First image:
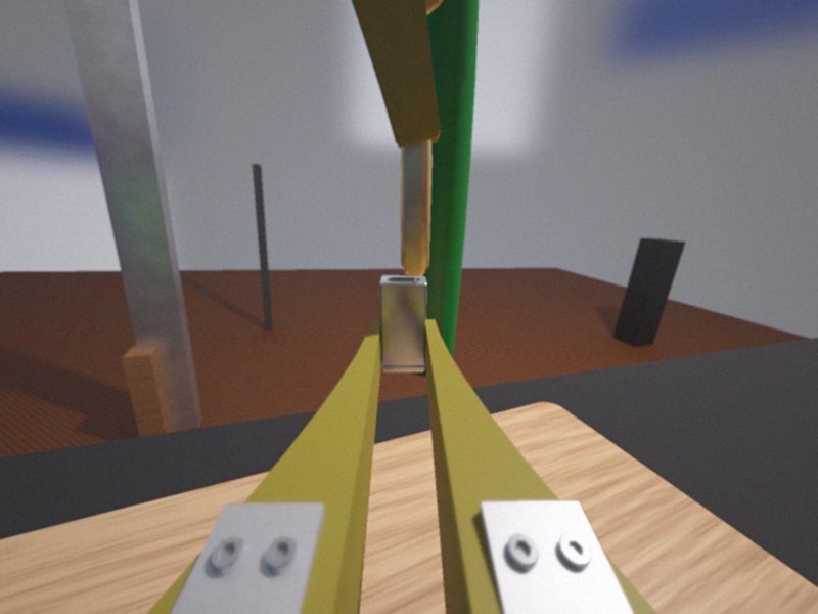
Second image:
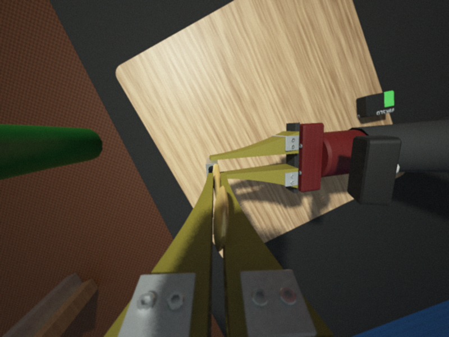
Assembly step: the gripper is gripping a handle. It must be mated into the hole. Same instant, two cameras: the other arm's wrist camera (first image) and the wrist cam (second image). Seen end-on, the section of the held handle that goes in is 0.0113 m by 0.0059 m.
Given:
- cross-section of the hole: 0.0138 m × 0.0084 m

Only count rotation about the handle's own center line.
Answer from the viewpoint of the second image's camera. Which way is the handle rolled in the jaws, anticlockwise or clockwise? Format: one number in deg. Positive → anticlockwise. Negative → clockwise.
-9
